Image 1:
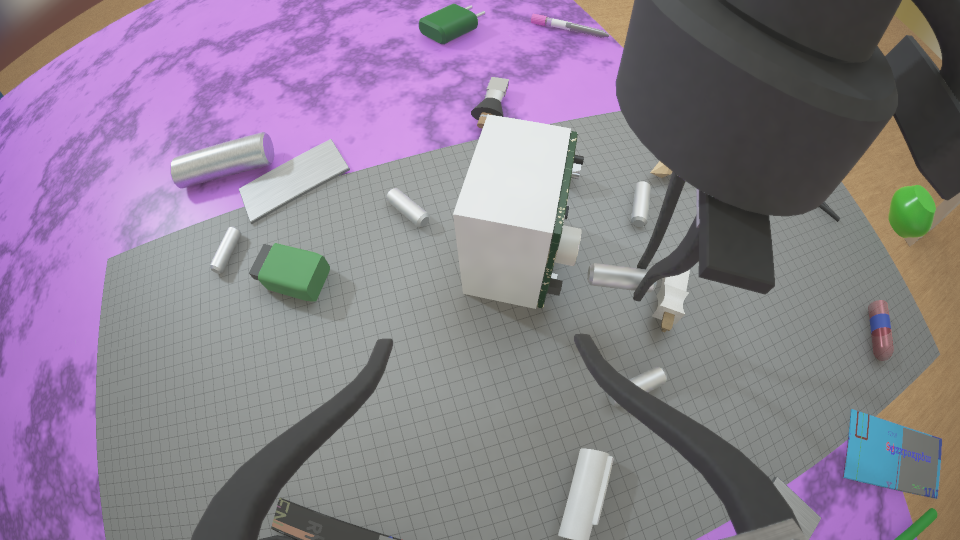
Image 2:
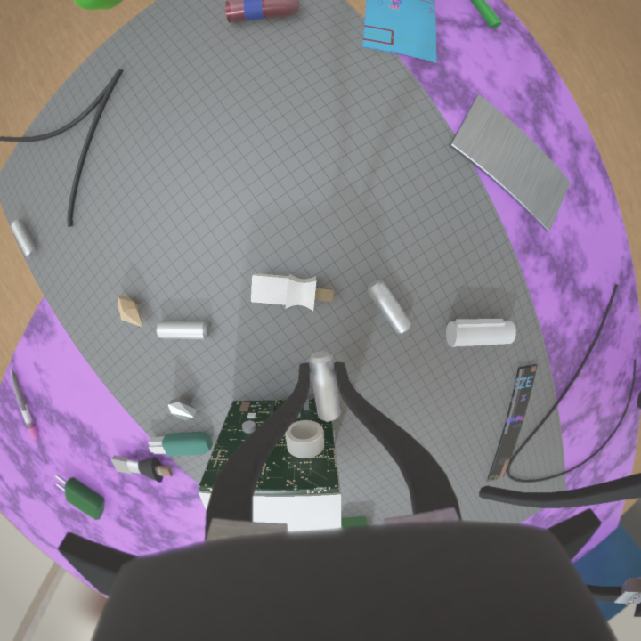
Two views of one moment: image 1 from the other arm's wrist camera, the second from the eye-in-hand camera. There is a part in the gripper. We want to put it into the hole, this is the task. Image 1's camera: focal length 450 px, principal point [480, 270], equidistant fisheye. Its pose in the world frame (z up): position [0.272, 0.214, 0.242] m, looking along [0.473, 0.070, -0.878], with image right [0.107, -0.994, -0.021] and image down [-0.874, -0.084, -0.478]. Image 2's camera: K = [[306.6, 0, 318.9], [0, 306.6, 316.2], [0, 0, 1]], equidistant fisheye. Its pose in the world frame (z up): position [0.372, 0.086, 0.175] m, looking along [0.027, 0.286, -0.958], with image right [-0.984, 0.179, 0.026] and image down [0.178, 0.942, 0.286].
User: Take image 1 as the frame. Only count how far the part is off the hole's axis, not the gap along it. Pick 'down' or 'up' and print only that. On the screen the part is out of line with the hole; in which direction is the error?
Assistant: down

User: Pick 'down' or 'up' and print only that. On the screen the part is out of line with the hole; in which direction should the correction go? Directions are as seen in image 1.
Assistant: up

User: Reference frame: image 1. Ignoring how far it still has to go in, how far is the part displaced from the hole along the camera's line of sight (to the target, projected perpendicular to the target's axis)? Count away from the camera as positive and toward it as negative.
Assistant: -6 mm

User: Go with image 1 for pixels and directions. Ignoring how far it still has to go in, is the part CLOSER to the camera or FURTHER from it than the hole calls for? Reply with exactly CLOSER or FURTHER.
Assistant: CLOSER

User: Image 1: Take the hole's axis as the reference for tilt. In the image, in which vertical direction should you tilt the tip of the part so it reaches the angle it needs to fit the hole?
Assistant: Up

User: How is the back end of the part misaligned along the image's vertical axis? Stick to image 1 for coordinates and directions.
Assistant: Tilted up

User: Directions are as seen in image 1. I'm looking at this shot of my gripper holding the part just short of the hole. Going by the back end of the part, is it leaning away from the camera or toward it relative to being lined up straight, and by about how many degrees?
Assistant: Away from the camera, 2°
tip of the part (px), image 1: [588, 273]
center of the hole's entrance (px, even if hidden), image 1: [577, 247]
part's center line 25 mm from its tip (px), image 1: [636, 279]
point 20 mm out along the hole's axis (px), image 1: [615, 255]
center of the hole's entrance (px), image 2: [304, 430]
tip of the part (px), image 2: [329, 416]
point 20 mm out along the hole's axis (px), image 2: [301, 398]
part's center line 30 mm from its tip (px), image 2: [321, 363]
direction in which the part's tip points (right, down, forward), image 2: [0.14, 0.95, 0.29]
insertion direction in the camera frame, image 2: [0.05, 0.96, 0.29]
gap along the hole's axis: 8 mm
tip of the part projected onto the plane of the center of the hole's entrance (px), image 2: [330, 428]
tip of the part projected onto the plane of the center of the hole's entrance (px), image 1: [573, 270]

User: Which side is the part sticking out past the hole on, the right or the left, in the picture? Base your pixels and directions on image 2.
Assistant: right
